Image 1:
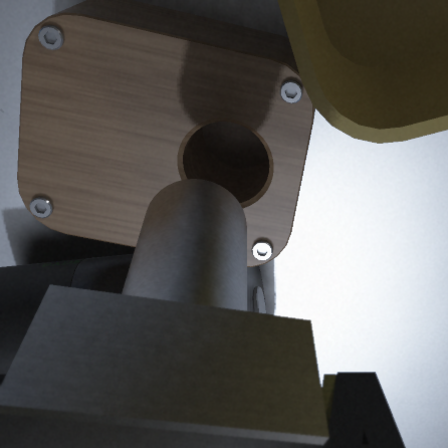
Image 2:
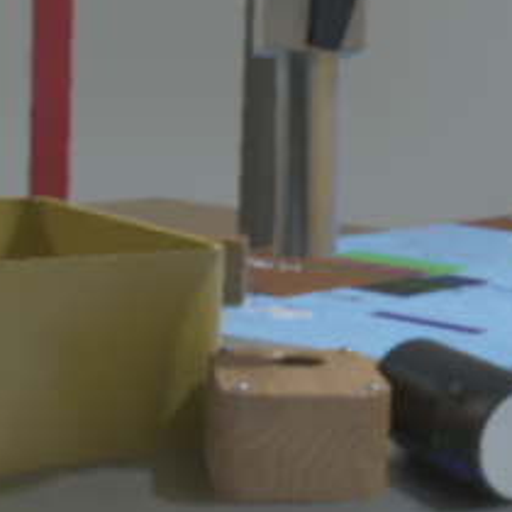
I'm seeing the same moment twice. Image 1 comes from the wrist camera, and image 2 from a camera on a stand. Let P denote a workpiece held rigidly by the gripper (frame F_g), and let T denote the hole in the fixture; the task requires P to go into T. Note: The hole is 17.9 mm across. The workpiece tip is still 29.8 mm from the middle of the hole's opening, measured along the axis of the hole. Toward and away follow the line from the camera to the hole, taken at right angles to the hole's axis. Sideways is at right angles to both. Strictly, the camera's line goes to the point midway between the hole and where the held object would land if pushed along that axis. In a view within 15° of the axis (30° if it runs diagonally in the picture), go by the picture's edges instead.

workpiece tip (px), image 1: (196, 226)
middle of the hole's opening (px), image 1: (225, 165)
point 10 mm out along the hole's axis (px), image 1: (219, 180)
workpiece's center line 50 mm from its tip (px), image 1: (175, 374)
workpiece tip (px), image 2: (305, 256)
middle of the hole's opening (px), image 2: (292, 359)
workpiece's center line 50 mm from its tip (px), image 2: (307, 79)
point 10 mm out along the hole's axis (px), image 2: (294, 325)
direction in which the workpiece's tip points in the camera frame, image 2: [-0.01, 1.00, 0.01]
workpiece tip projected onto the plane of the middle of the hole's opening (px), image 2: (301, 360)
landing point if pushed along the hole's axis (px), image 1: (219, 174)
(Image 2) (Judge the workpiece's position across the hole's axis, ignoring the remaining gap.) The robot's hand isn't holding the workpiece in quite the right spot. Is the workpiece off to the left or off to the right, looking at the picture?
It's off to the right.
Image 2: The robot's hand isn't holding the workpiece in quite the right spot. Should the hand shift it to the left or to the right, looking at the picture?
It should shift it to the left.
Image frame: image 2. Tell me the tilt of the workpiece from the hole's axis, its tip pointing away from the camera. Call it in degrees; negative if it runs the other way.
-6
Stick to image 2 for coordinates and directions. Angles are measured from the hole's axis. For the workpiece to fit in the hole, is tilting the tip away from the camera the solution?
Yes
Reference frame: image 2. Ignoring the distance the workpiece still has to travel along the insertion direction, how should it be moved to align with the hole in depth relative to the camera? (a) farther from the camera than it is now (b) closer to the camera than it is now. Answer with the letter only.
a
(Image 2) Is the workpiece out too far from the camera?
No
